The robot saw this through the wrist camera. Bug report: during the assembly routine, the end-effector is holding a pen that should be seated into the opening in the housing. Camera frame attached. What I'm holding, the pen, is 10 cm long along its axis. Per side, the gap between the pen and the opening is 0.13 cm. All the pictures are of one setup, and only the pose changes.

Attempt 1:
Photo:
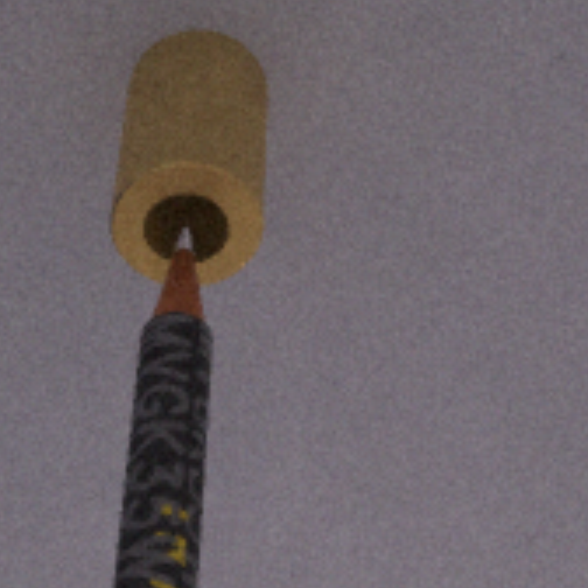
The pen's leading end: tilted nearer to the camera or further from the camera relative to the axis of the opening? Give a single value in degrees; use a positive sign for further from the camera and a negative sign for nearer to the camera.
0
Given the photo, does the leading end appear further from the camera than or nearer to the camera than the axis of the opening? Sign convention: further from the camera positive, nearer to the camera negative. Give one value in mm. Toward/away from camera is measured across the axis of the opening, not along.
0.0
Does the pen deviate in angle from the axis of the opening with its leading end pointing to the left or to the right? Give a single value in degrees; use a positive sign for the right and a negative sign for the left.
0
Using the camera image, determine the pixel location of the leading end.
(185, 230)

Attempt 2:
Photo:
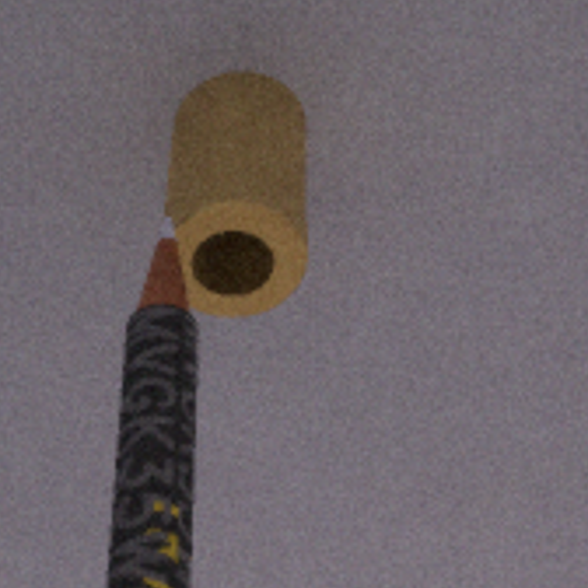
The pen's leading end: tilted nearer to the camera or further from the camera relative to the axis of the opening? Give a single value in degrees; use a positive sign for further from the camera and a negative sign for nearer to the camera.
-1
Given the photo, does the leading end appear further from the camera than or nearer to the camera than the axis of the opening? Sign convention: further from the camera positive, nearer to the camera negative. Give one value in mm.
-8.9
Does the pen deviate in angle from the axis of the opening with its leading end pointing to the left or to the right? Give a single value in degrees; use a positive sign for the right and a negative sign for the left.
-2
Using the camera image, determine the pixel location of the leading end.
(168, 219)

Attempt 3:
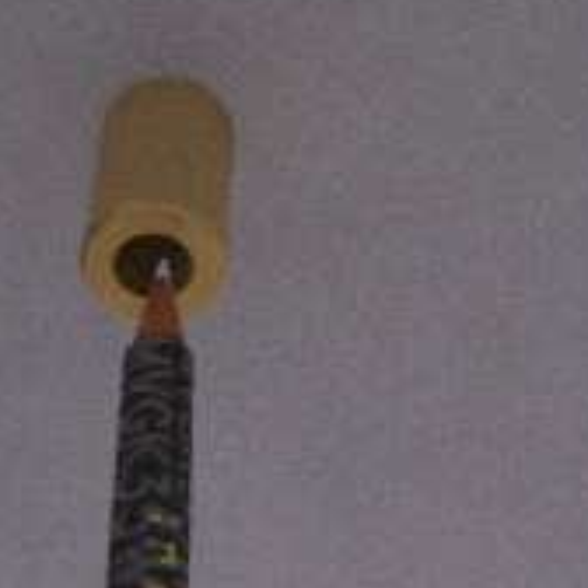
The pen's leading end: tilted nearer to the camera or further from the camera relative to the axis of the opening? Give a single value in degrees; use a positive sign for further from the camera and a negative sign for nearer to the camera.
3
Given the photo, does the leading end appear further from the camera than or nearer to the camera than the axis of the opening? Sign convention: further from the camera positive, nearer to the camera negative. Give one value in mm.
-2.4
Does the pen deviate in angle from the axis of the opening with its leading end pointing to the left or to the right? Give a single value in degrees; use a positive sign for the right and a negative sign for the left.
-2
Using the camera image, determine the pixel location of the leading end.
(163, 261)

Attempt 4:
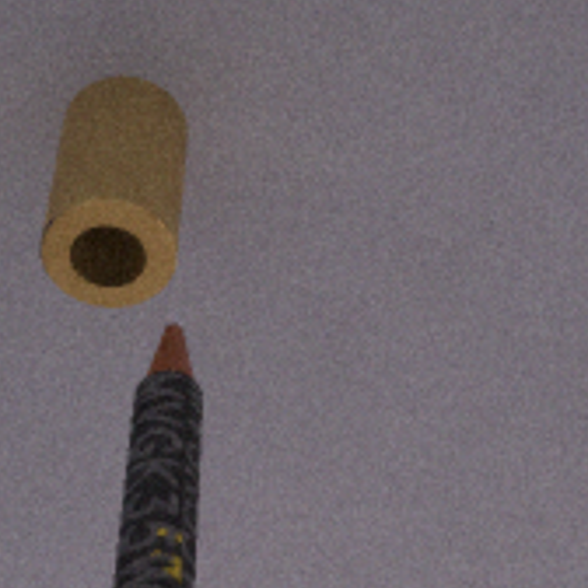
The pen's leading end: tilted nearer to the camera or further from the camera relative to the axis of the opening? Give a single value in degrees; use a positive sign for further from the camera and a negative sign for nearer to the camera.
10
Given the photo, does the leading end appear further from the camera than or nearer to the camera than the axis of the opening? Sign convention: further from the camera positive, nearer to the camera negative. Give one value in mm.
-1.5
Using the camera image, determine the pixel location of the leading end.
(175, 311)

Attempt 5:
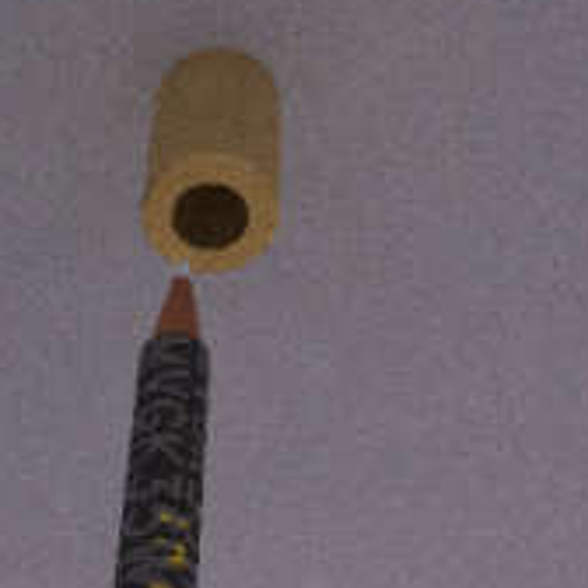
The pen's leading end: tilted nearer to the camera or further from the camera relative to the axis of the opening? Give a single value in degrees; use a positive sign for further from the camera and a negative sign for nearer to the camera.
0
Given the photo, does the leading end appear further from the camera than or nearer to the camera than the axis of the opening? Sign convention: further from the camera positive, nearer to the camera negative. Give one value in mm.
-4.3
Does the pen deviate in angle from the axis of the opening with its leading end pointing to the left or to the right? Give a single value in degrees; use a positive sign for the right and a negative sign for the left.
0
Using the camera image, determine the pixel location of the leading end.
(183, 260)

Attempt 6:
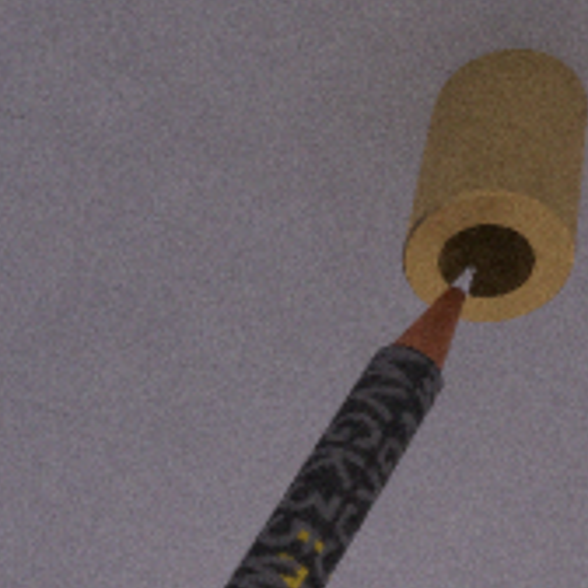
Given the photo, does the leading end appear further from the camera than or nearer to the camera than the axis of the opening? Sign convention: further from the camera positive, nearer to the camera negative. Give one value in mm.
1.1
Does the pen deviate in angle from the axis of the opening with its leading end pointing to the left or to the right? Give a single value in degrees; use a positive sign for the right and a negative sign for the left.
15
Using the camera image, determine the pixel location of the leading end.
(470, 270)

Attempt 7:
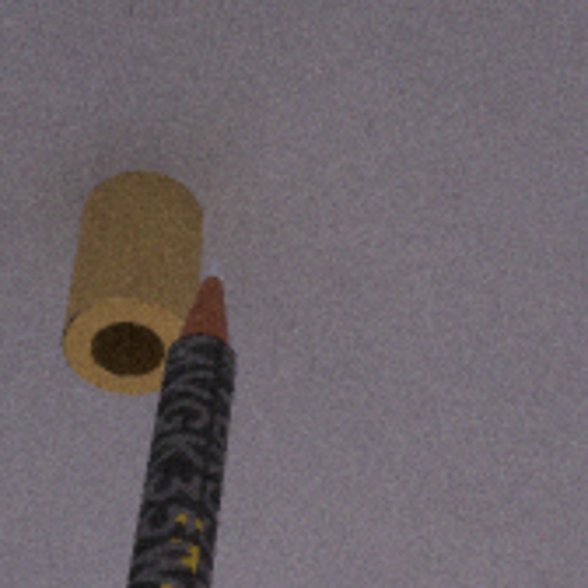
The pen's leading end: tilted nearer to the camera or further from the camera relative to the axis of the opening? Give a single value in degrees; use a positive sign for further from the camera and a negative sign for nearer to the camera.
3
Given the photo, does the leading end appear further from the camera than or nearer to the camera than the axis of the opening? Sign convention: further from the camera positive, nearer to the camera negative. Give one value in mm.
-20.8
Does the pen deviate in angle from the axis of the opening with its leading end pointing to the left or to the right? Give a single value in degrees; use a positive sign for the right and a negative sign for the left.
3
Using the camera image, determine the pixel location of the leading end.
(215, 260)
